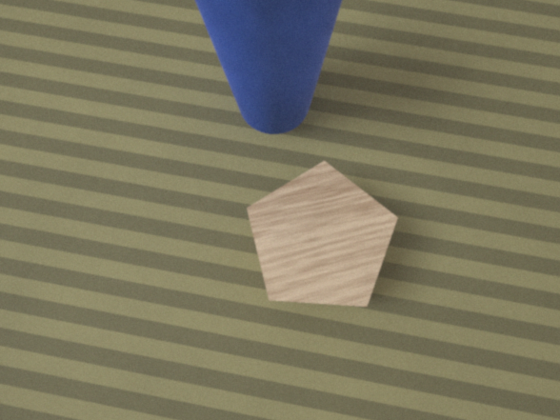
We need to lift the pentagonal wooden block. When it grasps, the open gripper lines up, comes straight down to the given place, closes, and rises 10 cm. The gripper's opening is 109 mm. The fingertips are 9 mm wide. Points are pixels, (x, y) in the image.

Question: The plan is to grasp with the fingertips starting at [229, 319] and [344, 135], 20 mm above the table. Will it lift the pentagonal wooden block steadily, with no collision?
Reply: Yes.
